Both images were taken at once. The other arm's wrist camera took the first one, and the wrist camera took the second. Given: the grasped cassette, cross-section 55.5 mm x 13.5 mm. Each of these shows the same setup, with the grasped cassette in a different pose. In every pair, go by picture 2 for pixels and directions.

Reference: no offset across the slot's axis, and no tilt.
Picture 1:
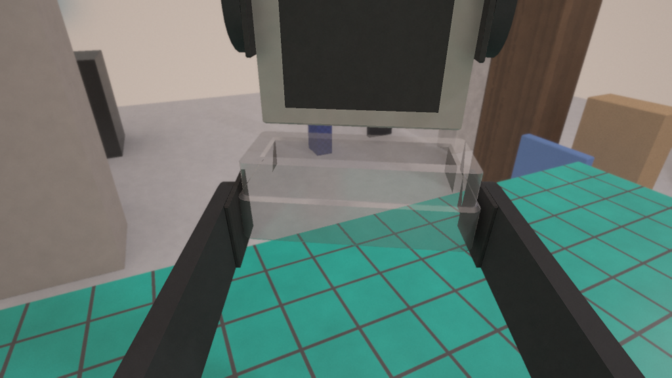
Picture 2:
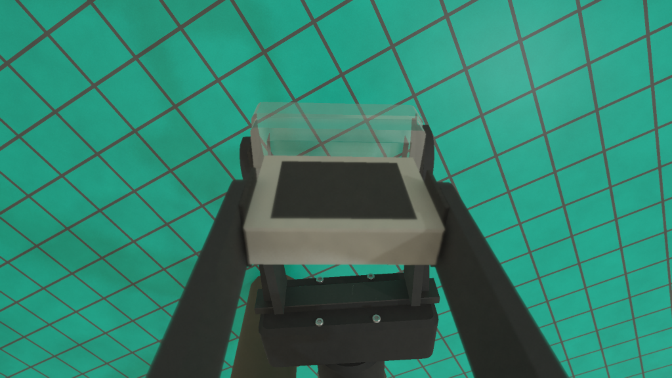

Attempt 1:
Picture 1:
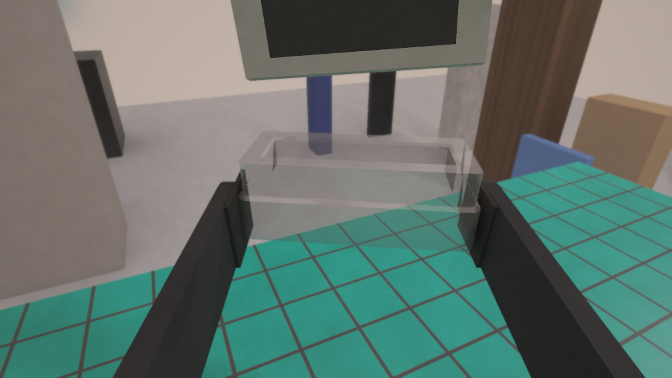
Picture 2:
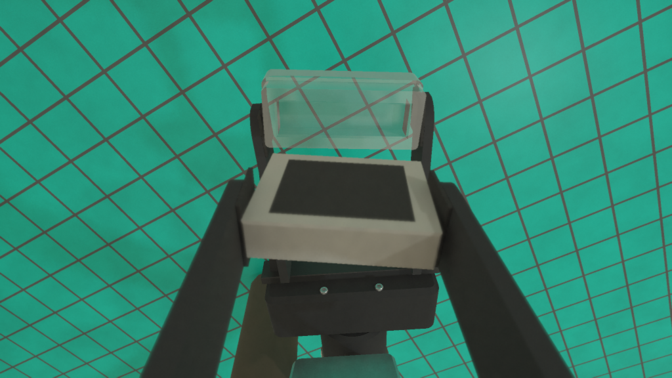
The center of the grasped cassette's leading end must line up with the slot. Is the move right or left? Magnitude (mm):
right, 2 mm
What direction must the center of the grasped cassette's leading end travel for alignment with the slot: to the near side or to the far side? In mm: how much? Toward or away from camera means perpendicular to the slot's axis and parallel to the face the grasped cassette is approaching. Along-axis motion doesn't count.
near side, 11 mm
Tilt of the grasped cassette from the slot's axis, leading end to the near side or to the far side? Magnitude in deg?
far side, 1.0 deg
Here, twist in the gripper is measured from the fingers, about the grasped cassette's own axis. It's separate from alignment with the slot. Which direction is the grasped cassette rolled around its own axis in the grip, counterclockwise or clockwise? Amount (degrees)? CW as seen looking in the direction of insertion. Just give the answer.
0.0 deg

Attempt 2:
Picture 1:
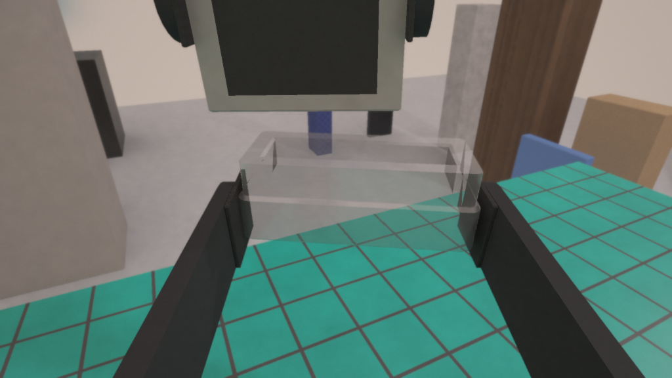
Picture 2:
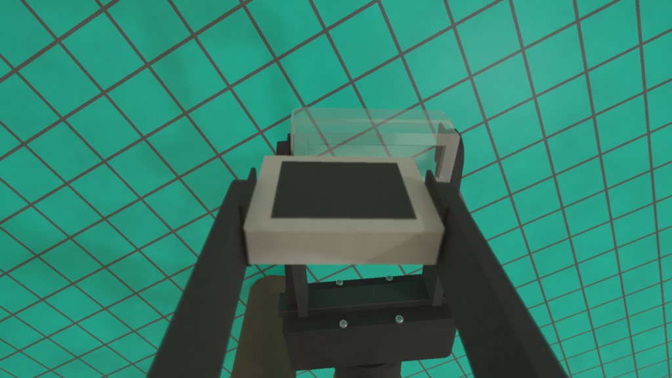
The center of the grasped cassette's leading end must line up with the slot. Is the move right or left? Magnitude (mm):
right, 15 mm
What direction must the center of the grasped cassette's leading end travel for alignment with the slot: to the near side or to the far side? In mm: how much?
far side, 7 mm
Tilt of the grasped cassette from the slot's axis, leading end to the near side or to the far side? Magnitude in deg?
near side, 0.6 deg
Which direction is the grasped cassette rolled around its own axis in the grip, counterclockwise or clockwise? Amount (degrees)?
0.0 deg

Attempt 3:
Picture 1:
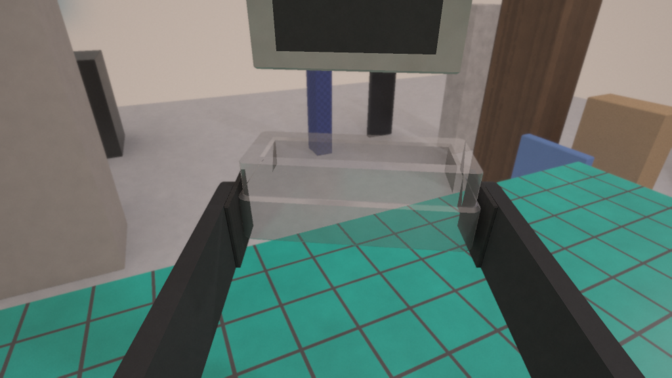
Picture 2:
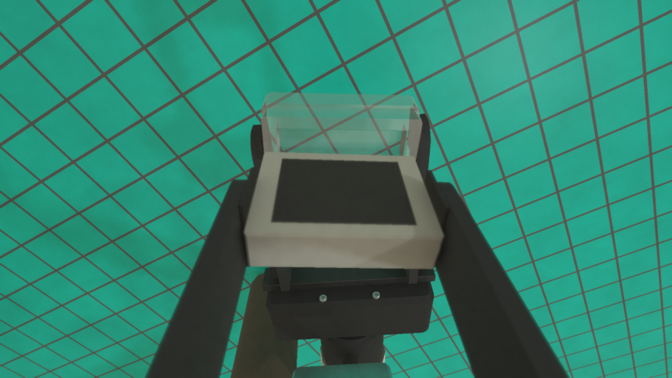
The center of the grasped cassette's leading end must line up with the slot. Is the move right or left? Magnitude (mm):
right, 2 mm
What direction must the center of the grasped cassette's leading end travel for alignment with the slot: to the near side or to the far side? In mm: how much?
far side, 3 mm
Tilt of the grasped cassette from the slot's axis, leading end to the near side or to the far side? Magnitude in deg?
near side, 2.1 deg
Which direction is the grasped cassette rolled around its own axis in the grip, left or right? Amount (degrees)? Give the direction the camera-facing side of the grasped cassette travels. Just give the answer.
right, 0.9 deg

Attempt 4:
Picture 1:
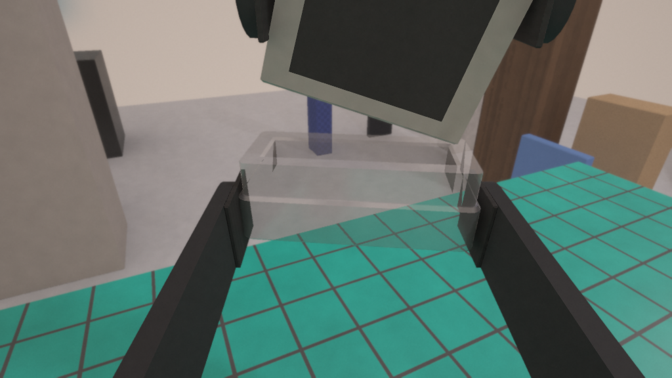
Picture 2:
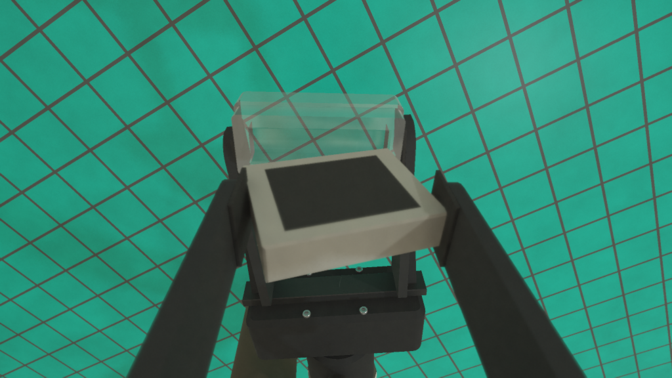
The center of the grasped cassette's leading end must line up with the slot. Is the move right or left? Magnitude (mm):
0 mm
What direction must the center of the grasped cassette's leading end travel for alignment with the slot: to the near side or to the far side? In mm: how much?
near side, 3 mm
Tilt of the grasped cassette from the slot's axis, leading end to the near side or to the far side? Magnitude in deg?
near side, 1.3 deg
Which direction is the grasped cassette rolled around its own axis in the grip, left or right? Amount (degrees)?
right, 0.2 deg
